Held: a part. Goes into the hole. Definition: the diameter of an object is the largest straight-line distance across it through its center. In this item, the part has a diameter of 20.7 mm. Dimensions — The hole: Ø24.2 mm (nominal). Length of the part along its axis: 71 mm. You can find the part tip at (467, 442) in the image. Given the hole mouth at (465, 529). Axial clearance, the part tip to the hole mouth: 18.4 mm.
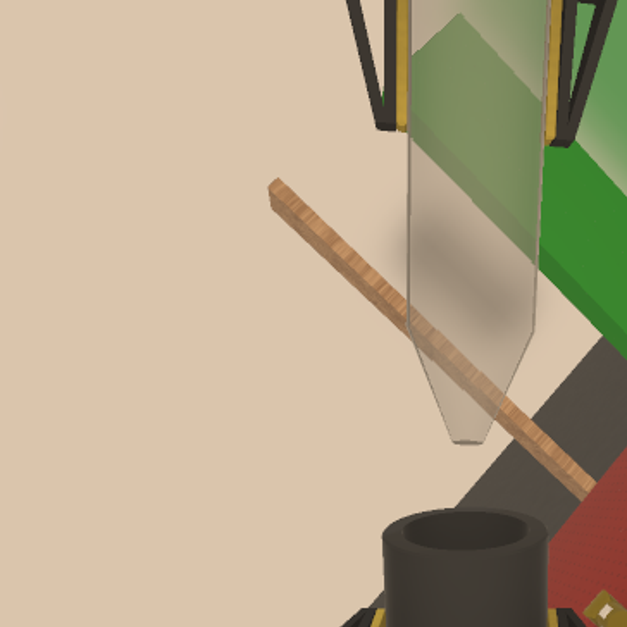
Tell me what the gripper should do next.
Tilt the part's back end 2° left, pivoting on its tip. Move the part 10.4 mm away from the camera. Then guide it straight in.

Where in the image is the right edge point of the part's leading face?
(483, 443)

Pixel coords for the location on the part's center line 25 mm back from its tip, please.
(472, 287)

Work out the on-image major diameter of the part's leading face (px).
31

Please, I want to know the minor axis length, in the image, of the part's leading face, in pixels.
5

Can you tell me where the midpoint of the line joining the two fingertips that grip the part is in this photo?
(476, 135)

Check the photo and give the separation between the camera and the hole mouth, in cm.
12.2 cm

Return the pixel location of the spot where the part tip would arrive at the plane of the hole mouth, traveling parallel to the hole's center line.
(469, 547)

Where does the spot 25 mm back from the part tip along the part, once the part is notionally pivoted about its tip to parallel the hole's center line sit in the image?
(465, 287)
